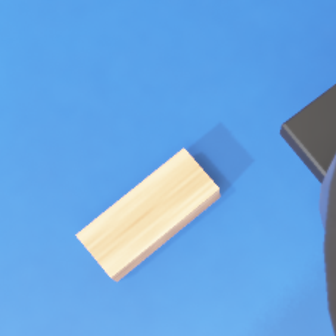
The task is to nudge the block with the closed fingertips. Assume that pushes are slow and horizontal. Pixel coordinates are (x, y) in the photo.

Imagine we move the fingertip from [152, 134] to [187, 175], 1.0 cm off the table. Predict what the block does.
It slides, and turns clockwise by about 30° (seen from above).
